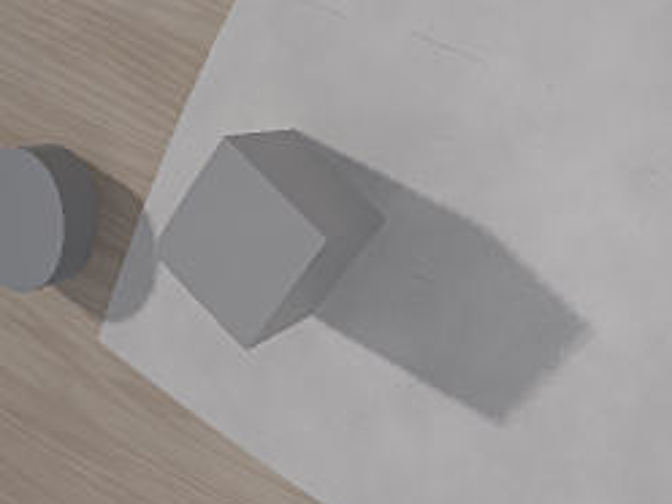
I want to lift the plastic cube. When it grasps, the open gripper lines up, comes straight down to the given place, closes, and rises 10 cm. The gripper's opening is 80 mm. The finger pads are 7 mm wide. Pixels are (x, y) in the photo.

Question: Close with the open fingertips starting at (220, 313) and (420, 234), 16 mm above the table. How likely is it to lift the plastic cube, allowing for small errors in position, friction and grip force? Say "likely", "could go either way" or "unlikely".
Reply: unlikely
